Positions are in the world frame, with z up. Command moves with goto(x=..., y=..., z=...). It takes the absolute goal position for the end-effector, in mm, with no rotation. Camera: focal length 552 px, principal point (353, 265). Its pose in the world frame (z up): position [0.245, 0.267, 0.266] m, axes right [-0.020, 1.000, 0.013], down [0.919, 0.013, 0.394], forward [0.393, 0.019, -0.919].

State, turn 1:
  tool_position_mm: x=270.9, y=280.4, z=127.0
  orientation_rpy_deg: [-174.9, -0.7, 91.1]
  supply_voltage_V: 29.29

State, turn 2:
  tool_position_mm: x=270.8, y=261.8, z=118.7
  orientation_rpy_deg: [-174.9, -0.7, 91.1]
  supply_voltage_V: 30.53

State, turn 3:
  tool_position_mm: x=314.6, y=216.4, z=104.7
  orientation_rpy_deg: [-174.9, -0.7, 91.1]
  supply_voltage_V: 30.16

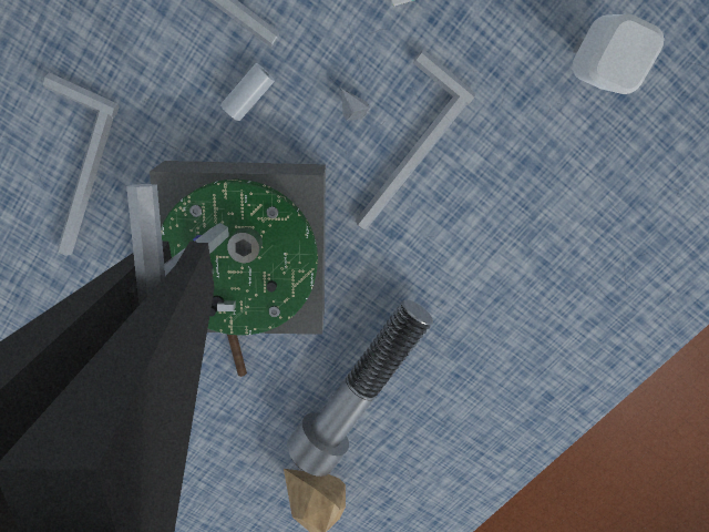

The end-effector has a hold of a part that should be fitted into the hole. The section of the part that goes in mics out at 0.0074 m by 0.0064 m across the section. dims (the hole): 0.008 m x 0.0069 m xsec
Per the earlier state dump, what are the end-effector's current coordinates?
x=314.6, y=216.4, z=104.7
